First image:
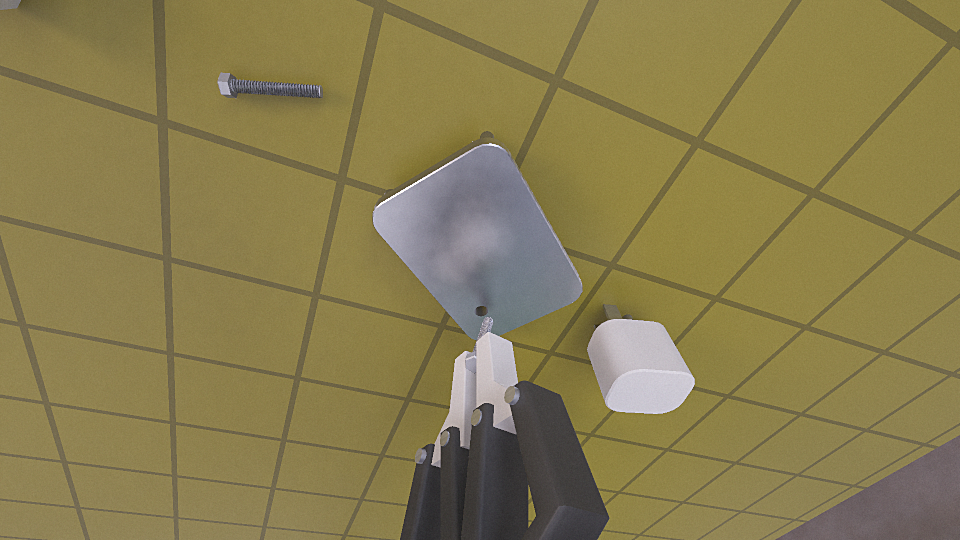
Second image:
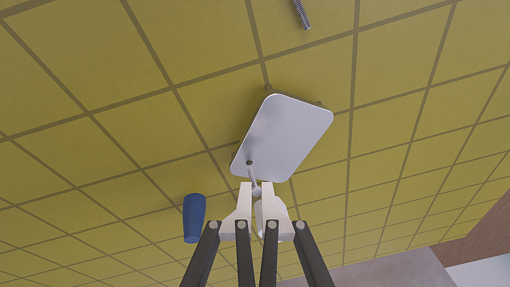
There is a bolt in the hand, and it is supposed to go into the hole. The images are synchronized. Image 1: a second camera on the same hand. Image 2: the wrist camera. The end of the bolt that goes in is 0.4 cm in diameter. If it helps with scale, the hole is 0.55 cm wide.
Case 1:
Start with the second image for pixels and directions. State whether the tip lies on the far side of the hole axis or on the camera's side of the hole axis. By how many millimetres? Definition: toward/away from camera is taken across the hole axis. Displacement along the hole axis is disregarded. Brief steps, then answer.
The second image: tip at (249, 169), hole at (249, 162)
The first image: tip at (488, 321), hole at (481, 311)
Let g be the gap along the axis, d the offset away from the second image's camera, and s the offset to the right in the second image
s ≈ -0.3 mm
In the second image it looks 5.0 mm out along the axis: 0.73 g + 0.68 d = 5.0
In the first image it looks 2.5 mm across the axis (right is positive): 0.82 d + 0.57 s = 2.5
Solving: g = 3.8 mm, d = 3.3 mm
So: 3.3 mm to the far side

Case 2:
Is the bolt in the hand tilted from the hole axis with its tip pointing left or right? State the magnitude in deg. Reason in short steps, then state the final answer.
Tip at (249, 169)
20 mm back along its center line: (254, 184)
If it were straight, that would be at (253, 191)
The difference has a component of 2.1 px right
At about 1.51 px/mm, that's 2.1 / 1.51 = 1.4 mm
Its back end leans asin(1.4 / 20) = 4° that way, so its tip points left
So: 4° left

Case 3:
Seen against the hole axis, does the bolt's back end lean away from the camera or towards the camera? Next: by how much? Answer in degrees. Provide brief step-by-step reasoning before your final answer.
If it were straight, the bolt would be seen about 49° from end-on
It's seen about 31° from end-on
Its back end leans 49 - 31 = 18° towards the camera, so its tip points away from the camera
So: 18° towards
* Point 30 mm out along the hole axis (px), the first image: (486, 370)
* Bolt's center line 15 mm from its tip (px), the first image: (481, 341)
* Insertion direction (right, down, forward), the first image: [-0.05, -0.59, 0.80]
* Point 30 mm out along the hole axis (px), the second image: (254, 196)
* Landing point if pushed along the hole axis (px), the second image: (249, 165)
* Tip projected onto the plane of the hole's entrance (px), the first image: (487, 314)
